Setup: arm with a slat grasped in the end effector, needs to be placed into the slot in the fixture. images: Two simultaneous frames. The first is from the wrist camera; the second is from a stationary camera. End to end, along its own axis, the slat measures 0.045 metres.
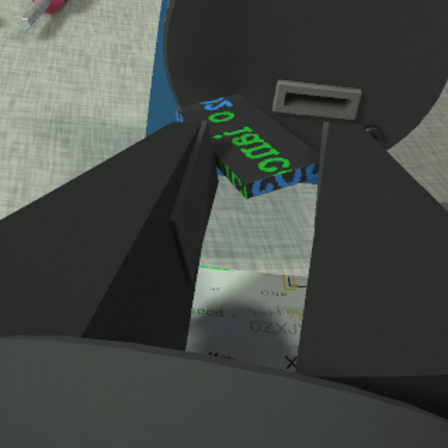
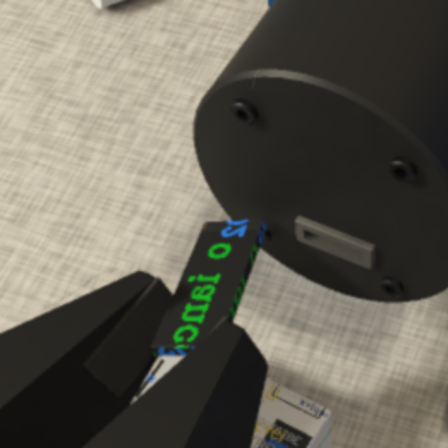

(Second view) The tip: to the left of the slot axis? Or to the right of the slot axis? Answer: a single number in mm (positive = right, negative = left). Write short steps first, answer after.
Tip at [235, 224], slot at [333, 245]
Gap along the axis ≈ 2.8 mm
Pushed straight in, it lands at [241, 216]
Its miss has a component of 93.1 px left
Scale that way ≈ 4.04 px/mm
Offset = 93.1 / 4.04 = 23.0 mm
Final answer: -23.0
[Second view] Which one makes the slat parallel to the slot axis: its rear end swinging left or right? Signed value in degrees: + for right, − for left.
-9
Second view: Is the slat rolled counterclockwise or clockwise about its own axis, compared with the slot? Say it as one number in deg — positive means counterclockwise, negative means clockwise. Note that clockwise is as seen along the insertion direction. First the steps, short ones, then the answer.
Across its tip, its midline runs from [206, 226] to [265, 223]
Matched to the slot, that would run from [205, 219] to [266, 230]
So it's rolled about 15° counterclockwise
Final answer: 15
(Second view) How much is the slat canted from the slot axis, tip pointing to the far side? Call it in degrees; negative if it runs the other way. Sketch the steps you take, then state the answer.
If it were straight, the slat would be seen about 60° from end-on
It's seen about 42° from end-on
Its rear end leans 60 - 42 = 18° to the near side, so its tip points to the far side
Final answer: 18
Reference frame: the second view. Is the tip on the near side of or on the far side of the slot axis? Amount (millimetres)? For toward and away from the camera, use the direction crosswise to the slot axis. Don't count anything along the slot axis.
13.0 mm to the far side
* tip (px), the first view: [208, 107]
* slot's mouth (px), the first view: [317, 102]
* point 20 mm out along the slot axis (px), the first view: [332, 145]
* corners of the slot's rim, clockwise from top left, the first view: [286, 92], [352, 99], [348, 112], [283, 105]
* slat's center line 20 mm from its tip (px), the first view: [237, 134]
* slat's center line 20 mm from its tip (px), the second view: [215, 277]
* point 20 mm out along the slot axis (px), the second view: [295, 307]
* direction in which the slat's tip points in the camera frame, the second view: [0.21, -0.77, 0.61]
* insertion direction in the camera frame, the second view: [0.46, -0.81, 0.36]
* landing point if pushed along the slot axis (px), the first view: [208, 101]
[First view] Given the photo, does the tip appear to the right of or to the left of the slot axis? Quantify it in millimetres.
26.0 mm left
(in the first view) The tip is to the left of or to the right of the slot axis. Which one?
left
